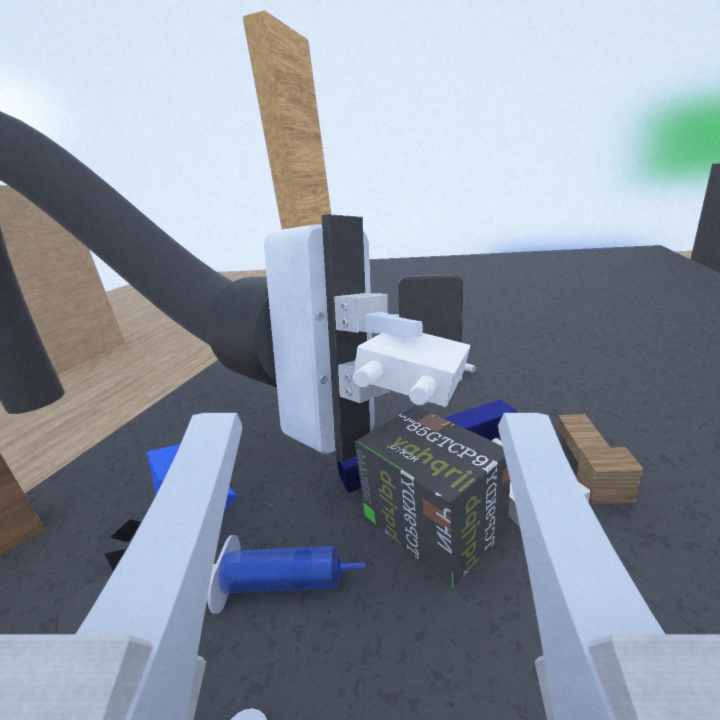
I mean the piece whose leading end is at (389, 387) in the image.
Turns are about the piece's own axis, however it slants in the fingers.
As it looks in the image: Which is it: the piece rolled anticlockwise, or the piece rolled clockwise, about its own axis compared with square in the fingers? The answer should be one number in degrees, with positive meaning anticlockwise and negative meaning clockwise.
-13

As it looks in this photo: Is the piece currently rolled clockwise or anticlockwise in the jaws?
Clockwise

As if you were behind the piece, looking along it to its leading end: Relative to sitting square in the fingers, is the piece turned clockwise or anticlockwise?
Anticlockwise

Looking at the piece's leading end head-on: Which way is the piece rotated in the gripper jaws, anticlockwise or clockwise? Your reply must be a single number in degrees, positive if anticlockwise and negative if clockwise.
-13

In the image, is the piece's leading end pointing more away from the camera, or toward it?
Toward
